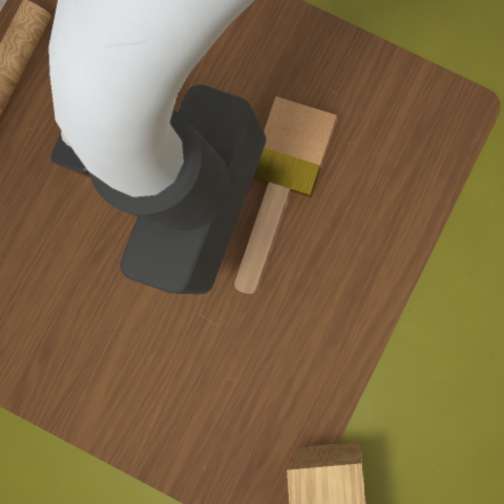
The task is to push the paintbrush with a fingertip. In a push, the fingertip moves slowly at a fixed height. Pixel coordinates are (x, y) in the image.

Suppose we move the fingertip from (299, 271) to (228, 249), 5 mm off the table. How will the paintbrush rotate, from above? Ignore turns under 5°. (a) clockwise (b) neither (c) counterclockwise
a
